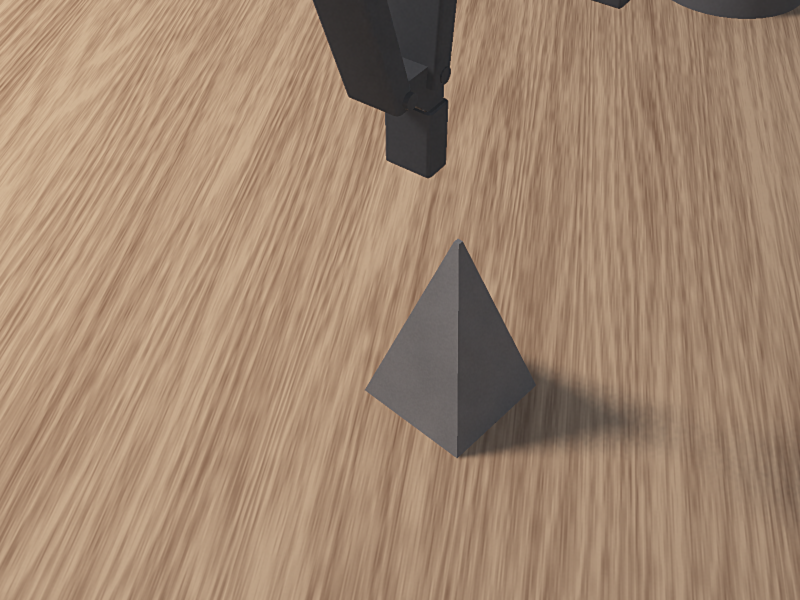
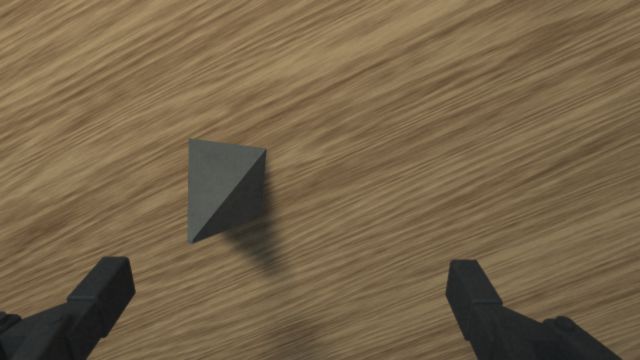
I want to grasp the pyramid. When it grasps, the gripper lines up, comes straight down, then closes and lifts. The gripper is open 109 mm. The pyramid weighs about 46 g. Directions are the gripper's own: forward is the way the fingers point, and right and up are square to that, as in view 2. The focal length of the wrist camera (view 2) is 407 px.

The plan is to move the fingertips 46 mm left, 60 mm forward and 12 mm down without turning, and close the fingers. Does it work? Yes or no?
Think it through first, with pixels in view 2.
Open fingertips: (95, 222) and (316, 224)
Their height above the table: 48 mm
Way in: clear.
The fingers overlap it by 24 mm from their tips.
Width at the pads: 16 mm
Once gripped, the pads press on it about 20° from head-on.
Weight: about 46 g
Center of mass: (218, 191), 3 mm horizontally from the middle of where it's gripped
The pads can hold that.
Answer: Yes

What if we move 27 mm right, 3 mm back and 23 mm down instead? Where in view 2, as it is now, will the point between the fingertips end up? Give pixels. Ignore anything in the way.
(365, 336)

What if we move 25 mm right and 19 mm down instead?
(359, 320)
